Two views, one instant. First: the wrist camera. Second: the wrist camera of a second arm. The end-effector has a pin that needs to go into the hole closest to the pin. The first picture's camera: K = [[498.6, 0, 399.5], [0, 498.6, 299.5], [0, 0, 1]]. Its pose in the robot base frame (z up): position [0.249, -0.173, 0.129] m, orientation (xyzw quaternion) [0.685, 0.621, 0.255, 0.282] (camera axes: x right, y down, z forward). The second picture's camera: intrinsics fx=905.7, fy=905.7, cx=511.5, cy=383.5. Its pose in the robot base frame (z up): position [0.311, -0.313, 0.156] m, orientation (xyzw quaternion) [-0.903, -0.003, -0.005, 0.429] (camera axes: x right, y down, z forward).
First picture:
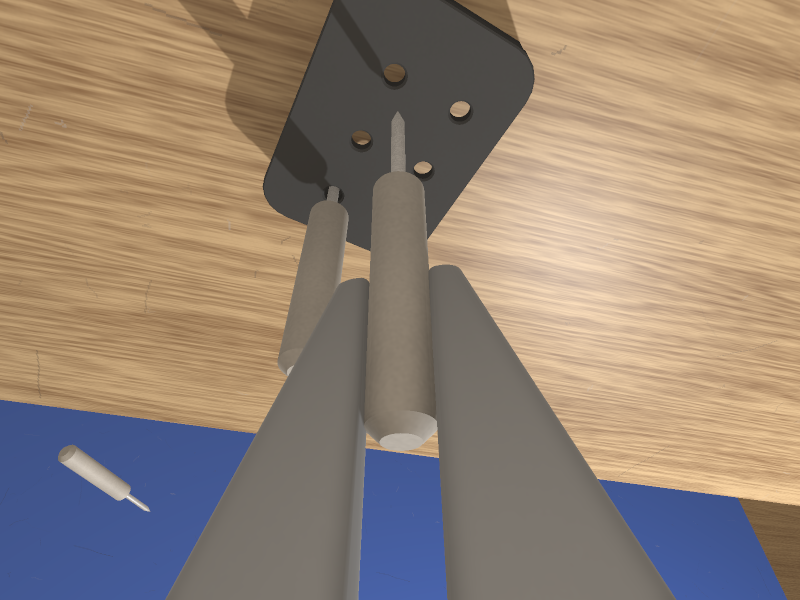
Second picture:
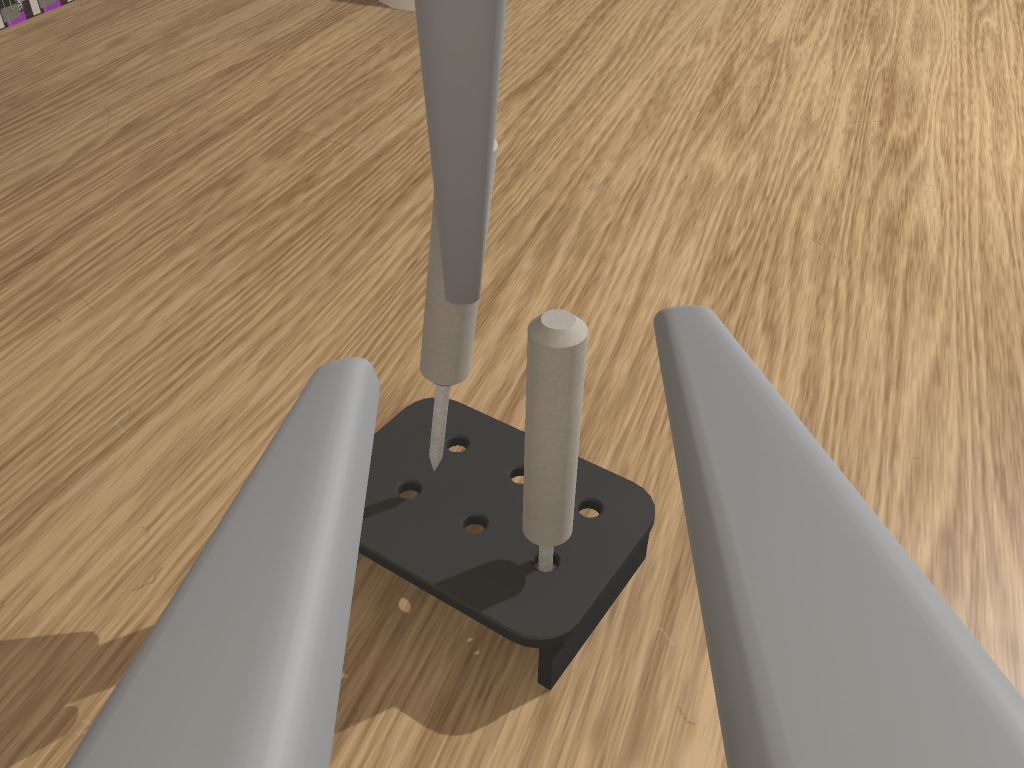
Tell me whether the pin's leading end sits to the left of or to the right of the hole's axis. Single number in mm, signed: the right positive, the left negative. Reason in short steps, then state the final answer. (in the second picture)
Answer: Tip at (434, 470), hole at (408, 488)
Gap along the axis ≈ 5.5 mm
Pushed straight in, it lands at (435, 488)
Its miss has a component of 26.8 px to the right
Scale that way ≈ 4.75 px/mm
Offset = 26.8 / 4.75 = 5.6 mm
Answer: 5.6
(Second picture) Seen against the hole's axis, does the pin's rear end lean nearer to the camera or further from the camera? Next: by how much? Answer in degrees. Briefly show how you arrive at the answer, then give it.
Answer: If it were straight, the pin would be seen about 45° from end-on
It's seen about 45° from end-on
Its rear end leans 45 - 45 = 0°
Answer: 0°
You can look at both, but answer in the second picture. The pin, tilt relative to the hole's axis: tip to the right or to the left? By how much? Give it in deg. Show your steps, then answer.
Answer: Tip at (434, 470)
30 mm back along its center line: (446, 356)
If it were straight, that would be at (427, 355)
The difference has a component of 18.4 px to the right
At about 5.36 px/mm, that's 18.4 / 5.36 = 3.4 mm
Its rear end leans asin(3.4 / 30) = 7° that way, so its tip points to the left
Answer: Left, 7°
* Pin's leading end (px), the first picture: (397, 112)
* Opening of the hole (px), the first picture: (394, 76)
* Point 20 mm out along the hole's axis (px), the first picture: (393, 116)
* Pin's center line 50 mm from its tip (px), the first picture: (399, 288)
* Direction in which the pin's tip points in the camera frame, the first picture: [-0.01, -0.78, 0.62]
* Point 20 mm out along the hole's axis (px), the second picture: (402, 417)
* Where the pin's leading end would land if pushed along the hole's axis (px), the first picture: (397, 101)
